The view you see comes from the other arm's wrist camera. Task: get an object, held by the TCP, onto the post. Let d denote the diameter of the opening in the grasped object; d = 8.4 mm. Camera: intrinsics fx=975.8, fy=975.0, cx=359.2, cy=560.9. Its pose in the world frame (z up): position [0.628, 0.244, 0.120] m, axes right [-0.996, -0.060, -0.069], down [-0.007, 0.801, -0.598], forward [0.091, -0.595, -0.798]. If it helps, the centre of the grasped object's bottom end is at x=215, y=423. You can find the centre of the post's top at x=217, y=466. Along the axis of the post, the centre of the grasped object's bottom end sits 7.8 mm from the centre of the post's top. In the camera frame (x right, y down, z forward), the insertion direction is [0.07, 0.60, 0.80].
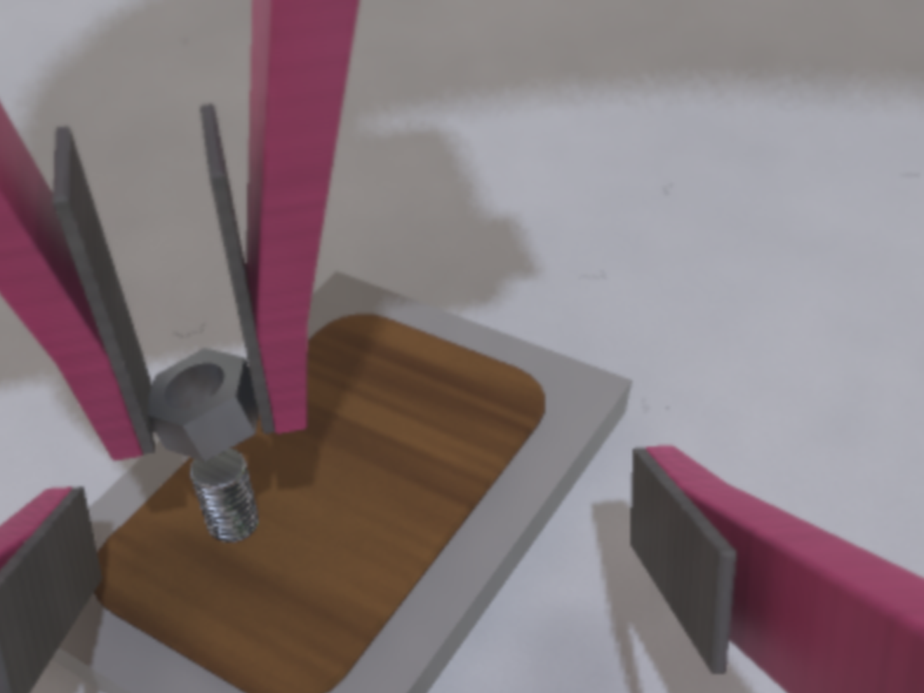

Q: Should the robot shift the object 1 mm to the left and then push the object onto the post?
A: Not yet. Tilt the object's upper end 12° to the right and 6° nearer to the camera, pivoting on its bottom. Then make that move, and slide it straight on.
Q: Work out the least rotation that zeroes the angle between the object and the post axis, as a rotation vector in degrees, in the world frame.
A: [-2, -14, 0]
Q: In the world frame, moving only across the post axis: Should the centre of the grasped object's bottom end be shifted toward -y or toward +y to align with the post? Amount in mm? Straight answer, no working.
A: +y, 1 mm
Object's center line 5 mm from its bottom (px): x=199, y=395
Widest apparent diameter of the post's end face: 55 px
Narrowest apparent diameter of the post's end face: 40 px
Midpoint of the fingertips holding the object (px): x=205, y=407
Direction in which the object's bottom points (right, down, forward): [0.30, 0.61, 0.74]
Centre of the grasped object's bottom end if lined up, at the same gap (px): x=206, y=426
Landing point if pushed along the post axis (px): x=226, y=463
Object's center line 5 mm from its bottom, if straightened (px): x=208, y=395
